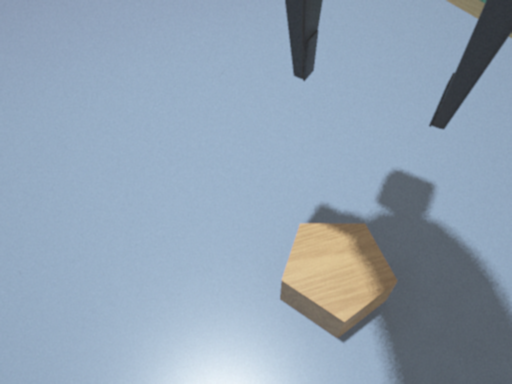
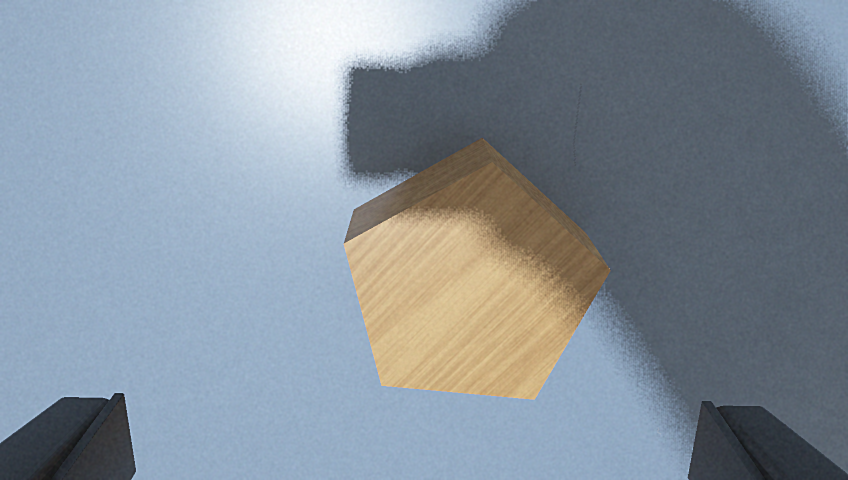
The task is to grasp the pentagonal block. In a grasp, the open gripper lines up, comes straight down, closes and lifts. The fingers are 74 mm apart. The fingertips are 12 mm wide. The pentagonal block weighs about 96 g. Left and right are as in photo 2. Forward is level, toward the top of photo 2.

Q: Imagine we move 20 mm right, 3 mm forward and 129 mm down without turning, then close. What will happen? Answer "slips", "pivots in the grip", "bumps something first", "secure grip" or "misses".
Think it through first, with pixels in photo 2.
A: Open fingertips: [361, 164] and [603, 168]
Their height above the table: 28 mm
Way in: clear.
The fingers overlap it by 6 mm from their tips.
They meet a corner or a slope.
That's too steep for friction to hold.
Answer: slips

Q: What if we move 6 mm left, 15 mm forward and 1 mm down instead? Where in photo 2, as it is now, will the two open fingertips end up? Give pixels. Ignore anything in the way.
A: [66, 329] and [658, 338]

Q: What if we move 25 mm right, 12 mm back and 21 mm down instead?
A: [344, 415] and [789, 420]

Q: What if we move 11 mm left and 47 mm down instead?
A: [168, 285] and [547, 290]

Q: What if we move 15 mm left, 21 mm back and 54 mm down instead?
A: [177, 359] and [519, 364]

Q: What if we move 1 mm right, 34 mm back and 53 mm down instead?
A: [251, 414] and [587, 418]

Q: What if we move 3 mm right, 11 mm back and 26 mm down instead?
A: [214, 393] and [644, 399]

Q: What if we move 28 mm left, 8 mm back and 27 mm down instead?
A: [38, 375] and [468, 380]
